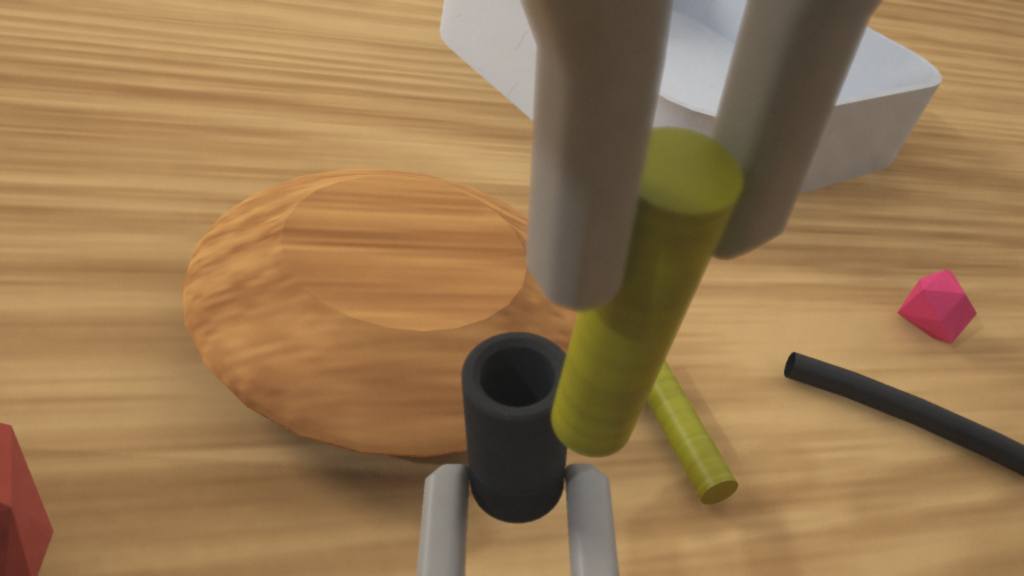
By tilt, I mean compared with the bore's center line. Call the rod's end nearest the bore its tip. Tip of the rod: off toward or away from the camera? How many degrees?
Away, 6°
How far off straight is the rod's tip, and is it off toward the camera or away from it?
6°, away from the camera
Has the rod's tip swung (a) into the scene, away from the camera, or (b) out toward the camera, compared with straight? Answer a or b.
a
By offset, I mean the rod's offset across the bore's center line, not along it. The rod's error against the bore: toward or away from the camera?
Toward
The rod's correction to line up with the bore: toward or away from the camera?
Away
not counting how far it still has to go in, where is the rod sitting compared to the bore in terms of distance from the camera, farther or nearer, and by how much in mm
nearer, 10.1 mm
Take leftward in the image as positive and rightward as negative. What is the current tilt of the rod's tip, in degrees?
6°
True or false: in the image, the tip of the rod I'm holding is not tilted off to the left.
False
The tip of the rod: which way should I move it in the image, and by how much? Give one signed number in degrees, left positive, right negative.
-6°
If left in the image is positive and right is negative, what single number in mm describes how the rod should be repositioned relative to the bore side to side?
+7.8 mm
